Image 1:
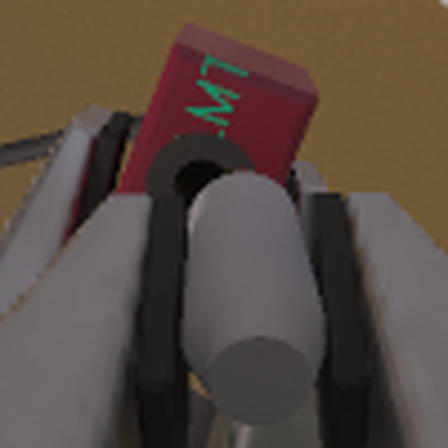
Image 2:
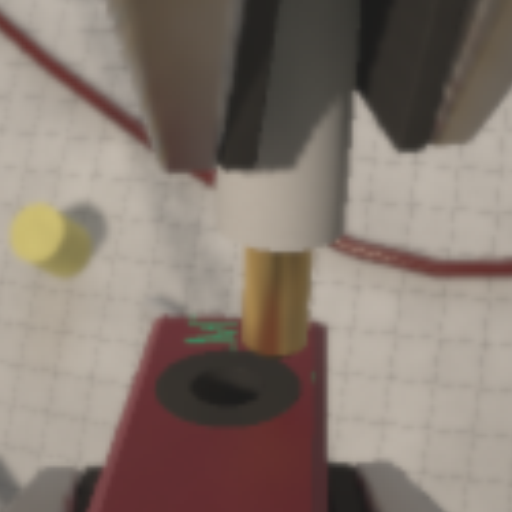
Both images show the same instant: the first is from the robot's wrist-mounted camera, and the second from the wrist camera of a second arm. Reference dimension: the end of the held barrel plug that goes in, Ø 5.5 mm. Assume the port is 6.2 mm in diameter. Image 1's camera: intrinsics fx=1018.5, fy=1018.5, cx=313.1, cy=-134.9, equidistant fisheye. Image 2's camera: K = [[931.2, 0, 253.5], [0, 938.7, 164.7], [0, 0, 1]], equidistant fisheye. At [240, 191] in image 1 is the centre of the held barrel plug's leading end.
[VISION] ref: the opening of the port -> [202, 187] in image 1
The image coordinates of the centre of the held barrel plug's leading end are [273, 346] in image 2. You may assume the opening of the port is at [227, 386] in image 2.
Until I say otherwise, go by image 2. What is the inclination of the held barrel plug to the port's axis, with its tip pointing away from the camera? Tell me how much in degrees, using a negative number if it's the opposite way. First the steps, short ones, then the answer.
Tip at [273, 346]
20 mm back along its center line: [285, 112]
If it were straight, that would be at [275, 111]
The difference has a component of 1.2 px closer to the camera
At about 3.51 px/mm, that's 1.2 / 3.51 = 0.3 mm
Its rear end leans asin(0.3 / 20) = 1° that way, so its tip points farther from the camera
Answer: 1
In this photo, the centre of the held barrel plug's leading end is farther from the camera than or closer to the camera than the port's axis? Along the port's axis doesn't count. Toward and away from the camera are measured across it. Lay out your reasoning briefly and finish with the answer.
Image 2: tip at [273, 346], port at [227, 386]
Image 1: tip at [240, 191], port at [202, 187]
Let g be the gap along the axis, d the offset away from image 2's camera, and s the offset to the right in image 2
s ≈ 3.8 mm
In image 2 it looks 3.2 mm out along the axis: 0.85 g + 0.53 d - 0.02 s = 3.2
In image 1 it looks -0.2 mm out along the axis: 0.25 g - 0.96 d + 0.13 s = -0.2
Solving: g = 2.9 mm, d = 1.5 mm
Answer: farther
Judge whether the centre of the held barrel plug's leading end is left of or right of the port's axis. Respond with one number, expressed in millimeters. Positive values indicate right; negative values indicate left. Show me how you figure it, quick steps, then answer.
Tip at [273, 346], port at [227, 386]
Gap along the axis ≈ 2.9 mm
Pushed straight in, it lands at [273, 377]
Its miss has a component of 45.6 px right
Scale that way ≈ 11.95 px/mm
Offset = 45.6 / 11.95 = 3.8 mm
Answer: 3.8
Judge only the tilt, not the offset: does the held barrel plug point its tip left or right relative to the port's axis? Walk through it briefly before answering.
Tip at [273, 346]
20 mm back along its center line: [285, 112]
If it were straight, that would be at [275, 111]
The difference has a component of 9.9 px right
At about 13.3 px/mm, that's 9.9 / 13.3 = 0.7 mm
Its rear end leans asin(0.7 / 20) = 2° that way, so its tip points left
Answer: left
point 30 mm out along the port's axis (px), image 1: [187, 279]
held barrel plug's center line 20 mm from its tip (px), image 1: [246, 255]
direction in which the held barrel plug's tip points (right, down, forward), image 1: [-0.10, 0.03, 0.99]
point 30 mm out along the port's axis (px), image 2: [223, 21]
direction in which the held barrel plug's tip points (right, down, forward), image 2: [-0.04, 0.94, 0.33]
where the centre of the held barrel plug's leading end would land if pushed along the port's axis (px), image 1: [240, 184]
